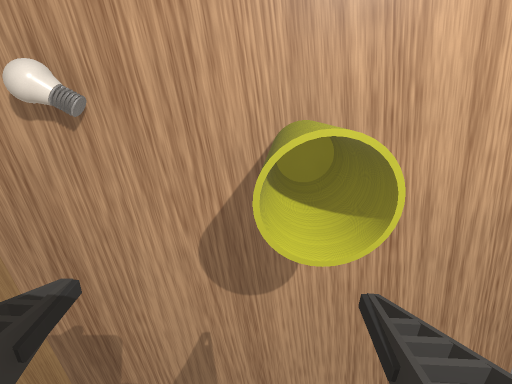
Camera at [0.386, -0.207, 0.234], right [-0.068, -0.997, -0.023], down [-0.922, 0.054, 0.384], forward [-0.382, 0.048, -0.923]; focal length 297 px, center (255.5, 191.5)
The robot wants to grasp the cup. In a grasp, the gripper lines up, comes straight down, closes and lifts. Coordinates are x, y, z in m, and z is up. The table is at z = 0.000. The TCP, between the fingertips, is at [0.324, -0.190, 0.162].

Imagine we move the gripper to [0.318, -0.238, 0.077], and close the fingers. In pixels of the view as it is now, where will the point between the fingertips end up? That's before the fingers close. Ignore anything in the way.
[324, 192]

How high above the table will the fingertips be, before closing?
0.077 m

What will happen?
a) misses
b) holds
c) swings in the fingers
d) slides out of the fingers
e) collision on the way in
b

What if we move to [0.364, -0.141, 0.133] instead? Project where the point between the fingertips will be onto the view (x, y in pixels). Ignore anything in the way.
[78, 148]

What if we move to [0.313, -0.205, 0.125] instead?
[269, 249]

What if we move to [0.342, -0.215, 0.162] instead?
[301, 236]

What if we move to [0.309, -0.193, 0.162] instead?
[233, 327]

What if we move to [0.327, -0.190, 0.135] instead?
[228, 237]

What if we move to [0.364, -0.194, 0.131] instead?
[228, 139]

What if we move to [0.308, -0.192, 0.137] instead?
[237, 280]

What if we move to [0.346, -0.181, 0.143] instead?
[191, 200]
